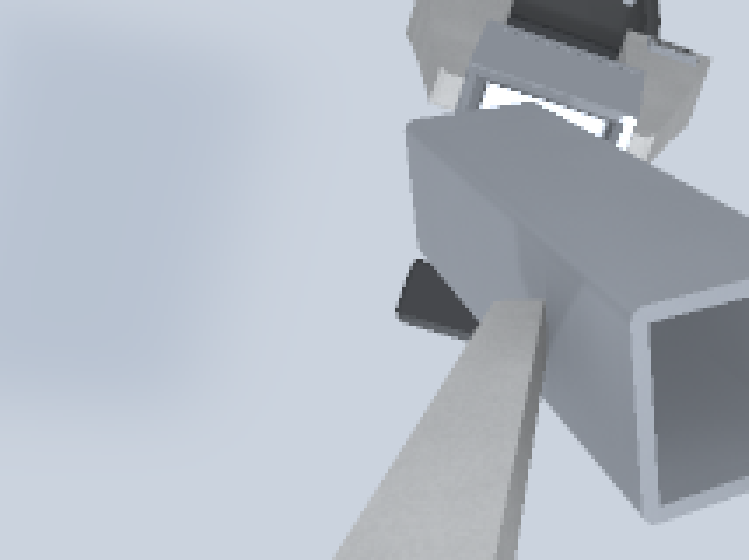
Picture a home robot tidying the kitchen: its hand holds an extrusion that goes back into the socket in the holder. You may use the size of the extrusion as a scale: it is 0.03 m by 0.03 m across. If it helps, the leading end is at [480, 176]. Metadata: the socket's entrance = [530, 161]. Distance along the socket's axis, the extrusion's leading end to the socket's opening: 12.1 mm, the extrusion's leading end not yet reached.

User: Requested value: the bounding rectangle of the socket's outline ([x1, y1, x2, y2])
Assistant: [450, 85, 614, 232]

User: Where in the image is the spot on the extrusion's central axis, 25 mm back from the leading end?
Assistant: [518, 207]

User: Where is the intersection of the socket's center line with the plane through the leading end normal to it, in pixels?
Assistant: [522, 190]

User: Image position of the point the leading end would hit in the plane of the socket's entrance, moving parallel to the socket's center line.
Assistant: [490, 148]

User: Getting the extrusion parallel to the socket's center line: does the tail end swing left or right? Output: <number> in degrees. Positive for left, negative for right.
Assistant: +22

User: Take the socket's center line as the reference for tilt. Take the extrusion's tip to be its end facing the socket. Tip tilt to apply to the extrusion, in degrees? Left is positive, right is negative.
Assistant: -22°

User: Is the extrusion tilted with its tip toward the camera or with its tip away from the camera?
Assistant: It's tilted 25° with its tip away from the camera.

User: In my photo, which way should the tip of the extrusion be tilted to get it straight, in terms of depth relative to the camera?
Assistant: Toward the camera

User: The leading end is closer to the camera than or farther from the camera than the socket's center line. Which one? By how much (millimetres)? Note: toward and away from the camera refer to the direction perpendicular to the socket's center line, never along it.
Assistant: 0.2 mm closer

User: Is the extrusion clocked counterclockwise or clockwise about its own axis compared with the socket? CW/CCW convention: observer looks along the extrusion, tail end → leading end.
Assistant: counterclockwise

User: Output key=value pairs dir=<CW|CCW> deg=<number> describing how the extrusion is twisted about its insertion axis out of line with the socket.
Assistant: dir=CCW deg=19

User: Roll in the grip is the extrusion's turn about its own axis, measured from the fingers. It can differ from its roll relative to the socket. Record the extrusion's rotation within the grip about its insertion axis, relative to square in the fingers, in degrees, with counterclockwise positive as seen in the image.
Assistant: +4°

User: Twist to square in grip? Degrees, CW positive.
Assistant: +4°
